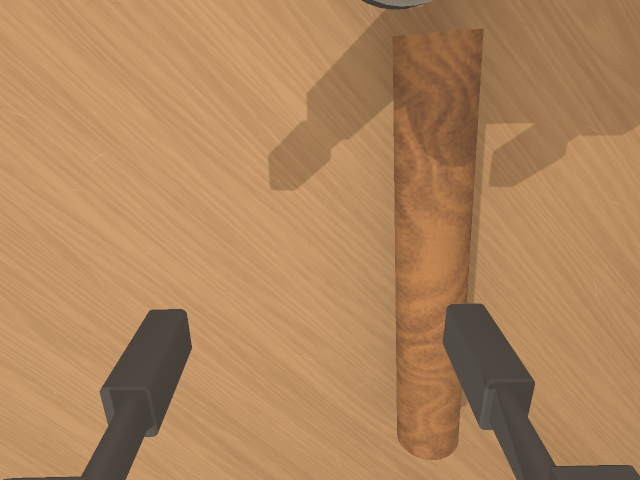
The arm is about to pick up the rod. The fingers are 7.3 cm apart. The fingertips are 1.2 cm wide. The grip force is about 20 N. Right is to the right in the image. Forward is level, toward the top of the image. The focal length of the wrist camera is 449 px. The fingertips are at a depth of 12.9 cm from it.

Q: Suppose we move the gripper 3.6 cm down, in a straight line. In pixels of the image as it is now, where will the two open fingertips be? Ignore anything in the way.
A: [215, 272] and [417, 268]

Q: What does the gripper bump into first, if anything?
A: Nothing
